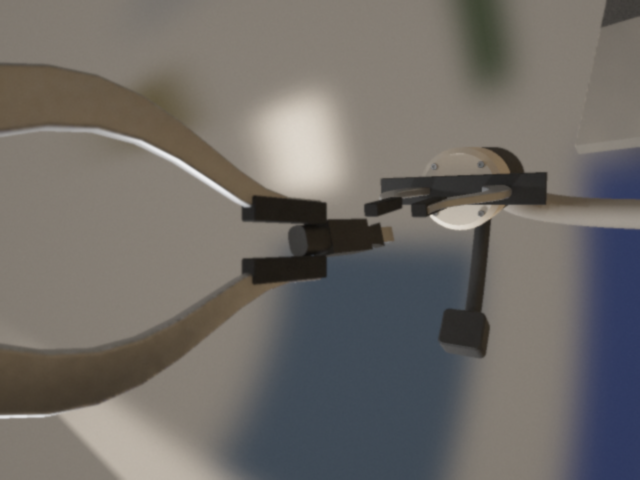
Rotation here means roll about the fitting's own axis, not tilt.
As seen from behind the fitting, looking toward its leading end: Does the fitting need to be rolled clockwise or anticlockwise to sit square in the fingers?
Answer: Clockwise
